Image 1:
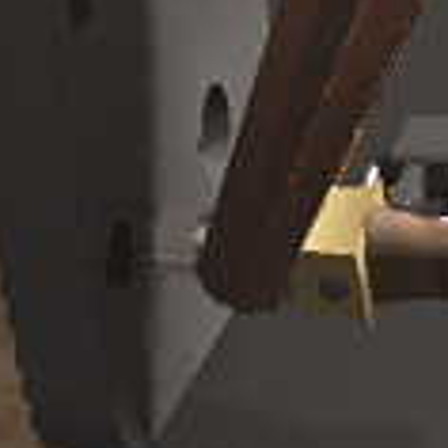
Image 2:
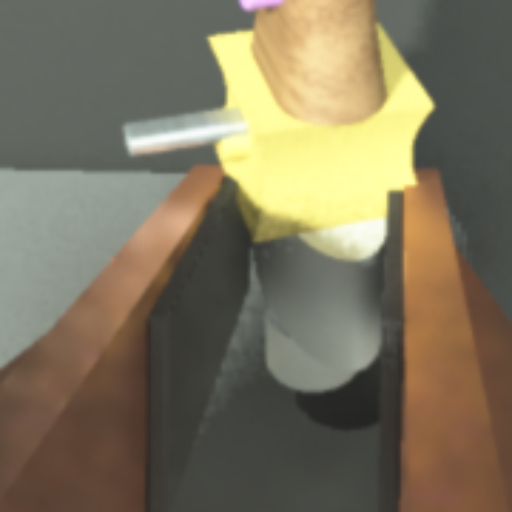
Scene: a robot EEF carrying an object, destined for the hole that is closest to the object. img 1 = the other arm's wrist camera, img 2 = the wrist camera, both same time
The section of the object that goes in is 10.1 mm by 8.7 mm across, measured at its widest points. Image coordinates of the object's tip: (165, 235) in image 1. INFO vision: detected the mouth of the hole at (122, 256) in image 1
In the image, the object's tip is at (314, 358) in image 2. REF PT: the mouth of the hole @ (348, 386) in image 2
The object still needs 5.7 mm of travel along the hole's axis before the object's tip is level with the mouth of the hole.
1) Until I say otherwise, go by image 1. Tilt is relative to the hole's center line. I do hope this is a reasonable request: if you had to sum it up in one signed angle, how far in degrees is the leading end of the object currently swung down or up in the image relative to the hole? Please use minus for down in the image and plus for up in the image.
+3°
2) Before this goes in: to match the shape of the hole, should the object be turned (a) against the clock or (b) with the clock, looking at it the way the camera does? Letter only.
b
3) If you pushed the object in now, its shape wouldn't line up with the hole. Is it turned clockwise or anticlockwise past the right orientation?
It's turned anticlockwise past it.
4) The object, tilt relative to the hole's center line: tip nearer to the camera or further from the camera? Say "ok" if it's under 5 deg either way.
ok
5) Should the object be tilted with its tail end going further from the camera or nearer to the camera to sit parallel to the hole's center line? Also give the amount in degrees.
0 deg
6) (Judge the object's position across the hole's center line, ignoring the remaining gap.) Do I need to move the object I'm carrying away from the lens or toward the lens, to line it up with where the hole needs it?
I need to move it toward the lens.
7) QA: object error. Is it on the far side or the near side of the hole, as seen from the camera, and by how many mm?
Far side, 1.8 mm
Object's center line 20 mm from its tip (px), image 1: (300, 247)
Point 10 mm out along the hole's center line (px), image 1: (189, 259)
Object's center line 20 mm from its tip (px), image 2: (316, 178)
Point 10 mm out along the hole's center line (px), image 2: (348, 308)
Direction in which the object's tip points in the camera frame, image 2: [-0.05, 0.87, 0.49]
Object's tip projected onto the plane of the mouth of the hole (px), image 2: (314, 402)
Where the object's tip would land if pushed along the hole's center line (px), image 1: (128, 234)
